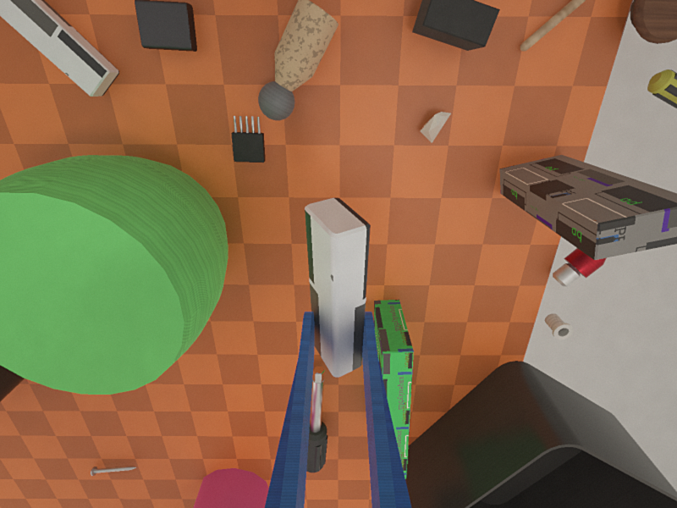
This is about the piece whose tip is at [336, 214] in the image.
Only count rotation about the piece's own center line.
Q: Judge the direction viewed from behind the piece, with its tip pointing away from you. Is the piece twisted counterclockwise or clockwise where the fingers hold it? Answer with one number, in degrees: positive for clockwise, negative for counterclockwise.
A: +29
